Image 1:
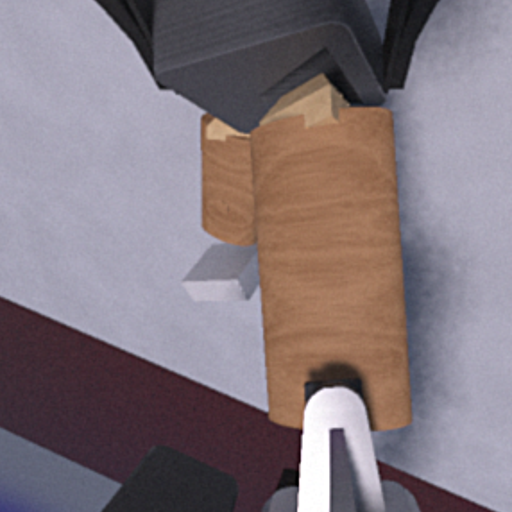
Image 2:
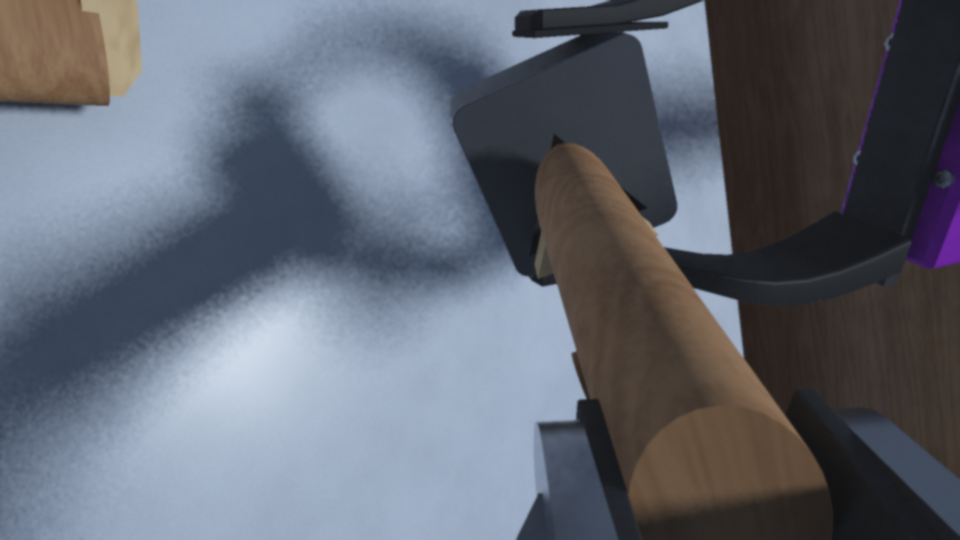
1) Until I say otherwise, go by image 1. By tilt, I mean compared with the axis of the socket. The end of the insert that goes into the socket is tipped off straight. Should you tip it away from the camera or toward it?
away
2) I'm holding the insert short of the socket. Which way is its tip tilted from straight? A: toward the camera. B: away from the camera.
A
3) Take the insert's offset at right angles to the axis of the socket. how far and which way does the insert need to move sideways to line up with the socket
0.6 mm left
